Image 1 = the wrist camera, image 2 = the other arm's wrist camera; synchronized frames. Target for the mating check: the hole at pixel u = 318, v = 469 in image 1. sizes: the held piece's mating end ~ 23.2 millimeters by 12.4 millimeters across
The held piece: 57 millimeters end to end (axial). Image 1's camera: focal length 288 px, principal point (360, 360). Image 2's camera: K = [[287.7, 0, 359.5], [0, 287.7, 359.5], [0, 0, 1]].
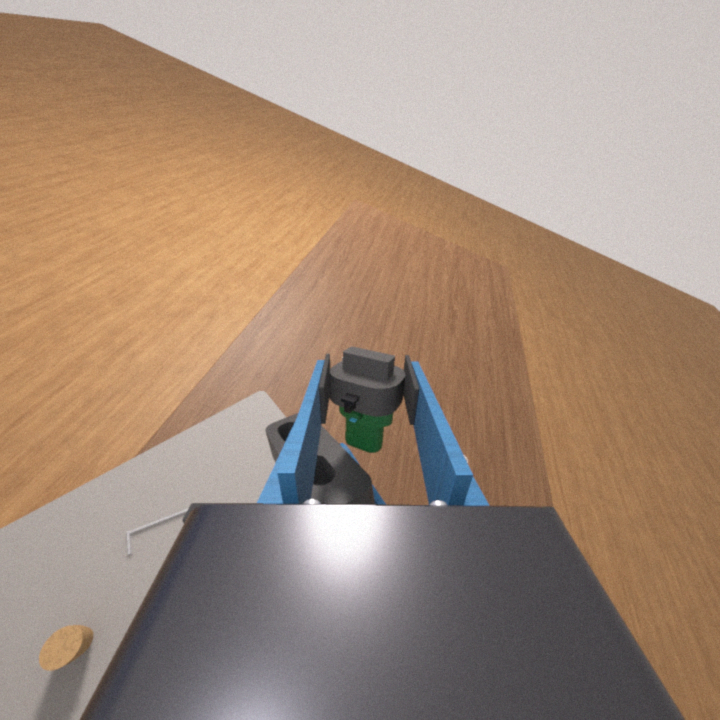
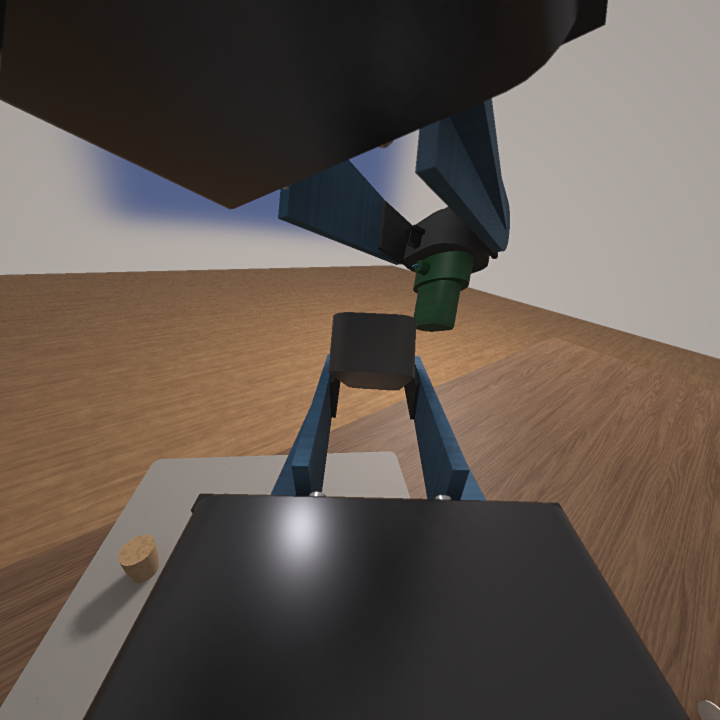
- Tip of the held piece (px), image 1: (363, 443)
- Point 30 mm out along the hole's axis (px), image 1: (308, 424)
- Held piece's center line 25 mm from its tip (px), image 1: (365, 407)
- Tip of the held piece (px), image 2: (431, 327)
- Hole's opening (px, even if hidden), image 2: (368, 332)
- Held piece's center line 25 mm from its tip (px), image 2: (440, 276)
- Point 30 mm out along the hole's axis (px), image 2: (372, 274)
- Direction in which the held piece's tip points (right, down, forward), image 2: [-0.19, 0.98, -0.07]
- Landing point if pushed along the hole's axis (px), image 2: (431, 335)
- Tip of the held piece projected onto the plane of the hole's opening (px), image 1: (363, 448)
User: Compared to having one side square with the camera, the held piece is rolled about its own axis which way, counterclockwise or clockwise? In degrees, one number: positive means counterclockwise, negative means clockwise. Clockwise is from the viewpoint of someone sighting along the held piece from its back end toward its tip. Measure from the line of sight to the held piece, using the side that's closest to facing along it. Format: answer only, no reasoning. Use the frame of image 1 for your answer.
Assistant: -24.0
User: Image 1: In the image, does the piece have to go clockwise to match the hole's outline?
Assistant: Yes.
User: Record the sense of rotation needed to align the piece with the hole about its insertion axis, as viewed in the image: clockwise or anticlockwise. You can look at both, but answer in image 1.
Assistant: clockwise
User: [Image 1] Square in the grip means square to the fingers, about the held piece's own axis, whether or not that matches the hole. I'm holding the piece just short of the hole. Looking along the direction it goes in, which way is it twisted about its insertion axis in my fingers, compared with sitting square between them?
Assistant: Clockwise
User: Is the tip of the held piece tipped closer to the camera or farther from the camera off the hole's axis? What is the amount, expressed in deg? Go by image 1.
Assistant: 1.7 degrees farther
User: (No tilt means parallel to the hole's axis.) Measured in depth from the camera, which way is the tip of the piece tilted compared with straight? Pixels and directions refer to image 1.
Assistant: Away from the camera
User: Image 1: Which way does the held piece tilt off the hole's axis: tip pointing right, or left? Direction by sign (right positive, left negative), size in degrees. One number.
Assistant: -8.8
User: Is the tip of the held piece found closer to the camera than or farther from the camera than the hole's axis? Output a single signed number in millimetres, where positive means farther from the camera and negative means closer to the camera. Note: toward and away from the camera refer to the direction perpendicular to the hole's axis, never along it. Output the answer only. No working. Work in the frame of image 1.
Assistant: 9.7
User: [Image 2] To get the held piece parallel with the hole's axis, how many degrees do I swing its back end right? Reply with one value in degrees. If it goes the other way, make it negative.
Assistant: -7.8
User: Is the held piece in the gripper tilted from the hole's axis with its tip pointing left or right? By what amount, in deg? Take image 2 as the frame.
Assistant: 7.8 degrees left
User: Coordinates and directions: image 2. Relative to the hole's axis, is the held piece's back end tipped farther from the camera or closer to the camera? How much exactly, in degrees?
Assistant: 4.4 degrees closer
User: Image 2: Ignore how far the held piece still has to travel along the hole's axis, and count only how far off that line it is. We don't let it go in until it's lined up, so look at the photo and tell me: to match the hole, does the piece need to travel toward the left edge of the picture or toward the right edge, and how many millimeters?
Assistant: Toward the left edge, 29.5 mm
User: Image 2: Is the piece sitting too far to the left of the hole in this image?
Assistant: No
